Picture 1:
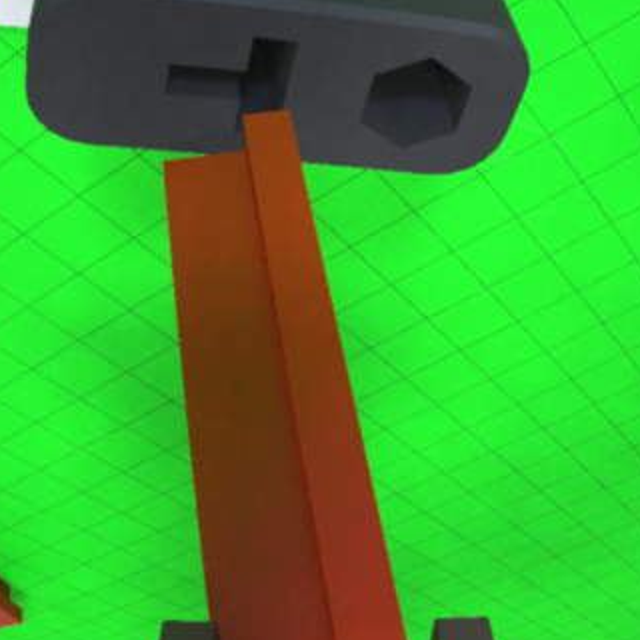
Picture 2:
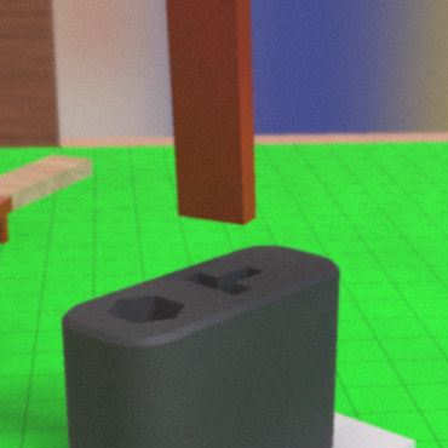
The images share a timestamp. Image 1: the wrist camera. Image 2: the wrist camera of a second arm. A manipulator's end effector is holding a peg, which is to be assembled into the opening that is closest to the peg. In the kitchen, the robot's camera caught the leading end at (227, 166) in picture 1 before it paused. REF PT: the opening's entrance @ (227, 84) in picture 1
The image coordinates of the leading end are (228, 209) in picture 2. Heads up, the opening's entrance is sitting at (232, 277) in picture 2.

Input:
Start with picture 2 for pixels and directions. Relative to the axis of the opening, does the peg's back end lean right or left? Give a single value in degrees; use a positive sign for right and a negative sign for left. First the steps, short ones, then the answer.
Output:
Leading end at (228, 209)
50 mm back along its center line: (221, 21)
If it were straight, that would be at (228, 20)
The difference has a component of 7.3 px left
At about 3.92 px/mm, that's 7.3 / 3.92 = 1.9 mm
Its back end leans asin(1.9 / 50) = 2° that way, so its leading end points right
Answer: -2
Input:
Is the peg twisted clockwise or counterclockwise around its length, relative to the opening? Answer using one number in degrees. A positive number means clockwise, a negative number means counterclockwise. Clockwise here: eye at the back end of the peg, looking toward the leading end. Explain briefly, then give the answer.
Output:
Across its leading end, its midline runs from (196, 205) to (261, 214)
Matched to the opening, that would run from (201, 203) to (256, 216)
So it's rolled about 13° counterclockwise
Answer: -13
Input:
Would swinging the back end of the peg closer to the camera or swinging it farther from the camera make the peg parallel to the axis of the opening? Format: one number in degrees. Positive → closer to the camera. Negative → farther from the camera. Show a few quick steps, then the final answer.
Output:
If it were straight, the peg would be seen about 74° from end-on
It's seen about 72° from end-on
Its back end leans 74 - 72 = 2° closer to the camera, so its leading end points farther from the camera
Answer: -2
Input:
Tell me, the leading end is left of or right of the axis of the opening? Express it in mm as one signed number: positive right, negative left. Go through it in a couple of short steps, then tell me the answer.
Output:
Leading end at (228, 209), opening at (232, 277)
Gap along the axis ≈ 19.0 mm
Pushed straight in, it lands at (228, 275)
Its miss has a component of 3.8 px left
Scale that way ≈ 3.6 px/mm
Offset = 3.8 / 3.6 = 1.1 mm
Answer: -1.1
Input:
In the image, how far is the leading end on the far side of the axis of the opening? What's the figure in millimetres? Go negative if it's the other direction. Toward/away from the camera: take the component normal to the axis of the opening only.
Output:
1.5
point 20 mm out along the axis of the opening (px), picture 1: (232, 162)
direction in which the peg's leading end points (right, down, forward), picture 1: [-0.15, -0.74, 0.65]
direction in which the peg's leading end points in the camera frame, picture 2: [0.02, 0.91, 0.42]
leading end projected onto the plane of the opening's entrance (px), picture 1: (223, 92)
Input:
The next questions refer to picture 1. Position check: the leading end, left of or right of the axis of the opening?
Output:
left
